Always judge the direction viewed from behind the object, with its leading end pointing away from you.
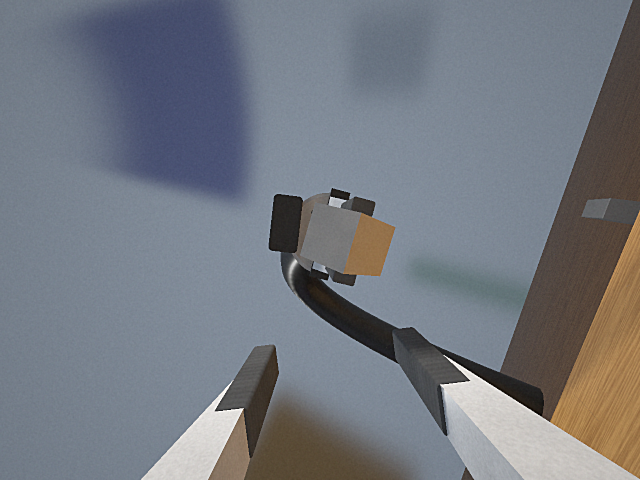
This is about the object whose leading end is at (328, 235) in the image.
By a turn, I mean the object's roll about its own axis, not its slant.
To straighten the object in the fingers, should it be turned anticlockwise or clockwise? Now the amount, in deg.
clockwise, 3°
